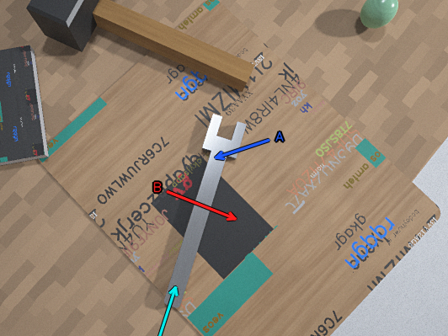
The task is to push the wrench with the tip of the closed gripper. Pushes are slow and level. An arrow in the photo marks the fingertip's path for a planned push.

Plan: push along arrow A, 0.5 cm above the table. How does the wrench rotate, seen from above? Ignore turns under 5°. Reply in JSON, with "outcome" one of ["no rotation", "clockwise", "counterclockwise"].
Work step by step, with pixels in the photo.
The push goes from [268, 140] to [216, 157].
In the photo, it goes mostly left.
The center of mass is at [203, 201].
The push's line passes above the center of mass.
Pushing left, above the center of mass, turns it counterclockwise.
Answer: {"outcome": "counterclockwise"}
